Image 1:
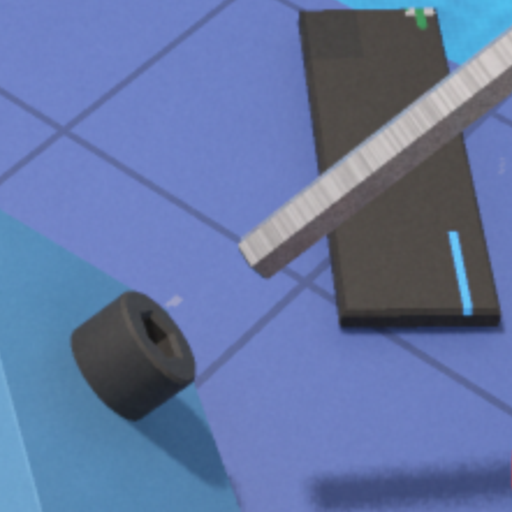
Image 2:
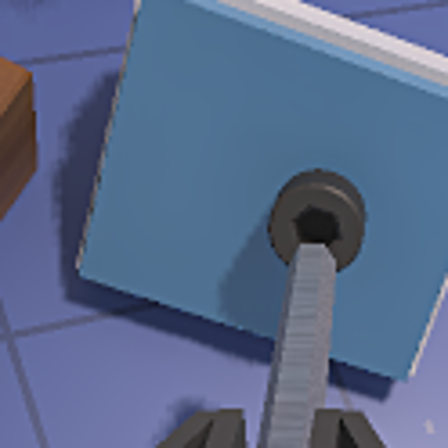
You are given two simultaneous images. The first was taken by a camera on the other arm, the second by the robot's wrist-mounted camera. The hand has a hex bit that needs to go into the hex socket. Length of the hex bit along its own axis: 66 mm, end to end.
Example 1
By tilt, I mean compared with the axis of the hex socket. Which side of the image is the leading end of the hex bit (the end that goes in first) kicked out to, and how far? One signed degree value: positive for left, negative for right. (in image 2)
2°

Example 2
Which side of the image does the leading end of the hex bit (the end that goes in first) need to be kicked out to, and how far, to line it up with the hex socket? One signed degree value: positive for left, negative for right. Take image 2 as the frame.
-2°

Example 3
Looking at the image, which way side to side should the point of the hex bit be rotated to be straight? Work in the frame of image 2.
Right

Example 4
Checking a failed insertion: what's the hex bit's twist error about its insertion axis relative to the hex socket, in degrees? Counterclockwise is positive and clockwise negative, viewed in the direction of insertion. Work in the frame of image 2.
20°

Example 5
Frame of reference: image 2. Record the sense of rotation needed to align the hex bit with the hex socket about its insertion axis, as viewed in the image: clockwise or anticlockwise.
clockwise
